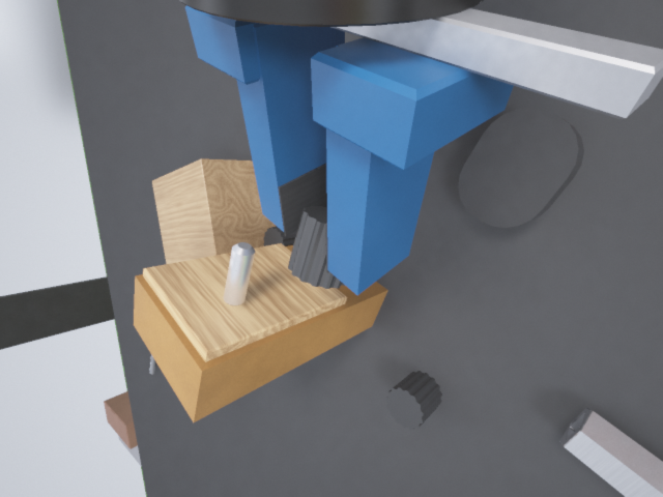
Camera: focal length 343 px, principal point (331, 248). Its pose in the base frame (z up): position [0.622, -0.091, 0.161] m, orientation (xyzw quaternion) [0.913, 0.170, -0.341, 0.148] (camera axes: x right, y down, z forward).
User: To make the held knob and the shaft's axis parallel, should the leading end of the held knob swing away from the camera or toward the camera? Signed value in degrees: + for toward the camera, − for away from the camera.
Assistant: -5

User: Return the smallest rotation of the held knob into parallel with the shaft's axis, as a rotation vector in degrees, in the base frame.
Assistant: [4, 0, -4]

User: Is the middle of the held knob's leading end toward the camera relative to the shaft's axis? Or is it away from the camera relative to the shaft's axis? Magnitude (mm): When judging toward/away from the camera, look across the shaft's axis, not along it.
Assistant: Toward, 11.5 mm

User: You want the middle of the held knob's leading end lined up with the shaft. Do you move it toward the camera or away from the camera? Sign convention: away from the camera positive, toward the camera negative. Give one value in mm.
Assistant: 11.5

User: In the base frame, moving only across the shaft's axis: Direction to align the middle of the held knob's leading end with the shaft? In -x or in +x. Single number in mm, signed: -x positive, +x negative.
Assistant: 28.0

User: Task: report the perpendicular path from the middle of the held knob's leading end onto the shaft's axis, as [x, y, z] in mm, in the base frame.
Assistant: [-28.0, 2.8, 11.8]
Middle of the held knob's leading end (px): (317, 272)
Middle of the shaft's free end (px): (244, 245)
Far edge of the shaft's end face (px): (246, 242)
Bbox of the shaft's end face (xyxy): [237, 242, 251, 249]
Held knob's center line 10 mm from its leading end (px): (325, 247)
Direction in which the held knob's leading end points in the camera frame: [-0.28, 0.89, 0.36]
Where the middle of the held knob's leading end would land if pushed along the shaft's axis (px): (315, 279)
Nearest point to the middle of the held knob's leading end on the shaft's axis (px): (246, 238)
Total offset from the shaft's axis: 30.5 mm
